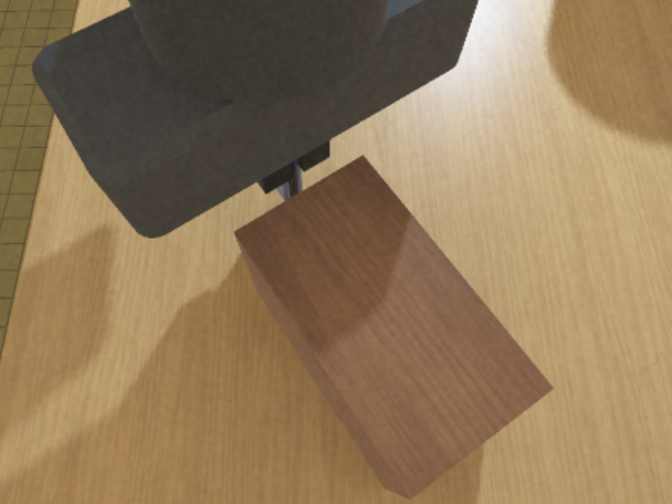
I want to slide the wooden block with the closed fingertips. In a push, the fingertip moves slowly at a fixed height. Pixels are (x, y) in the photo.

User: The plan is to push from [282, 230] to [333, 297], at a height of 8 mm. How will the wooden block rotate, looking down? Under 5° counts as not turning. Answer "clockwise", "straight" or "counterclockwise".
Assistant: straight
